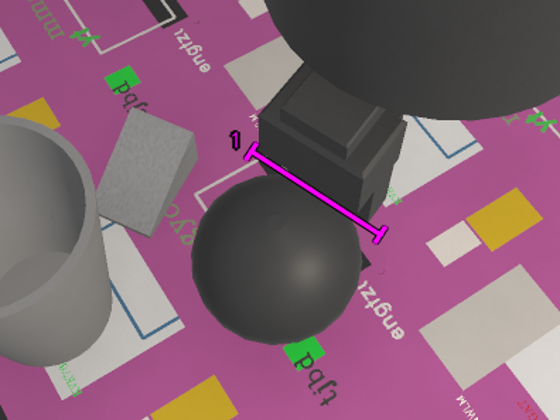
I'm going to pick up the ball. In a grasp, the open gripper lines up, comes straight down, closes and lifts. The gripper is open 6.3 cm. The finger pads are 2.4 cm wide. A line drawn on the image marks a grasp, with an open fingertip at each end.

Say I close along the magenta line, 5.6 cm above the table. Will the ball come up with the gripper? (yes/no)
no
